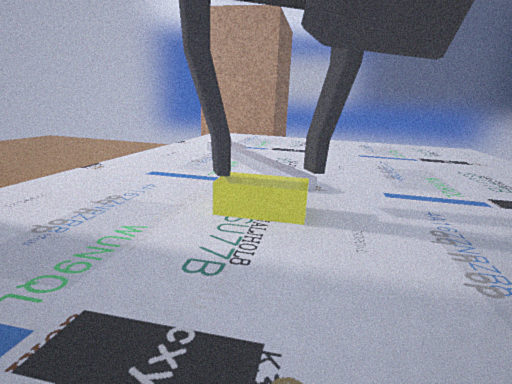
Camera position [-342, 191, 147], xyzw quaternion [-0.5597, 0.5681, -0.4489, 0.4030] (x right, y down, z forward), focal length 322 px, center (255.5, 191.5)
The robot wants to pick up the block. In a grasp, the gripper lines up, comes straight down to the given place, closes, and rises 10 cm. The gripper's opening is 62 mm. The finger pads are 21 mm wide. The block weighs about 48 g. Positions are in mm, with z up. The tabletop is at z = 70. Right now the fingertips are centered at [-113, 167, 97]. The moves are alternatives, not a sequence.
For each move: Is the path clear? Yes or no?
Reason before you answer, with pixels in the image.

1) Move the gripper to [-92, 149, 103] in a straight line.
Path of the gripper's tip: [269, 171] to [290, 159]
Height above the table: 27 mm to 33 mm
Nothing is in the way.
Answer: Yes

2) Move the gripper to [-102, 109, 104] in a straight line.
Path of the gripper's tip: [269, 171] to [344, 162]
Height above the table: 27 mm to 34 mm
Nothing is in the way.
Answer: Yes

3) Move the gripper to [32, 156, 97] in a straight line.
Path of the gripper's tip: [269, 171] to [268, 145]
Height above the table: 27 mm to 27 mm
Nothing is in the way.
Answer: Yes
